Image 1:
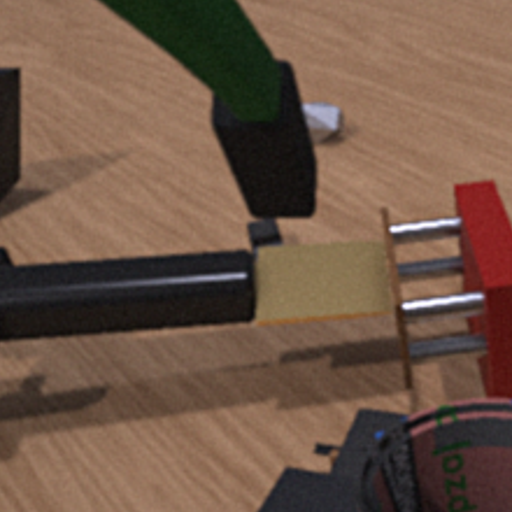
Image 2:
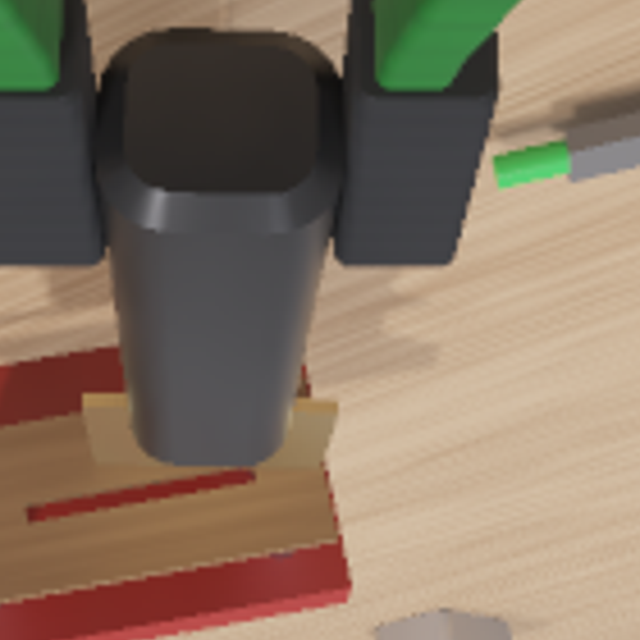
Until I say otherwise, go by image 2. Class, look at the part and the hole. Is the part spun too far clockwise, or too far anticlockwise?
clockwise
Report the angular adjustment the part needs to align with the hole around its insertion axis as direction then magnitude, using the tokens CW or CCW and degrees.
CCW 12
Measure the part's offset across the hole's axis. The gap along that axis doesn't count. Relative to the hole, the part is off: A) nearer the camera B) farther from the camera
B
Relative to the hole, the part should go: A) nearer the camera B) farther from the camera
A
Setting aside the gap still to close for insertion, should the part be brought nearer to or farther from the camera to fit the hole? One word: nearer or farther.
nearer
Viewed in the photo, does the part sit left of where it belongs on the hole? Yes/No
No
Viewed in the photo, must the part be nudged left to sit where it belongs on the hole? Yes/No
Yes
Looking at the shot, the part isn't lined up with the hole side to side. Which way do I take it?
Left
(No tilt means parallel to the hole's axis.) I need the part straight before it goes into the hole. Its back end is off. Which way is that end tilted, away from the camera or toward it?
Toward the camera.
